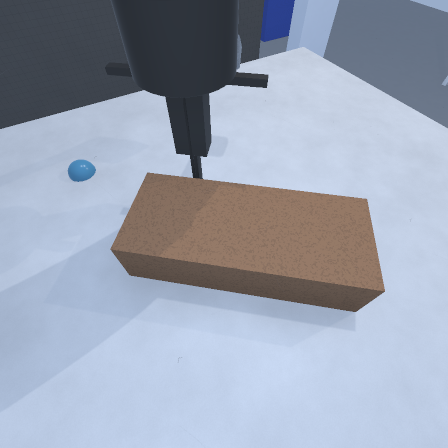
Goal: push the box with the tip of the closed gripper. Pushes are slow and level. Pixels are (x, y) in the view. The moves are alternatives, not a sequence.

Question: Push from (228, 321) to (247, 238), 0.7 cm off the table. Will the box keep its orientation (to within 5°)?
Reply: Yes

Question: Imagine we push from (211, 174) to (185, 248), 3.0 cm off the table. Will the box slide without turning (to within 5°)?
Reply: No

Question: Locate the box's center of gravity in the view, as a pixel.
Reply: (245, 238)
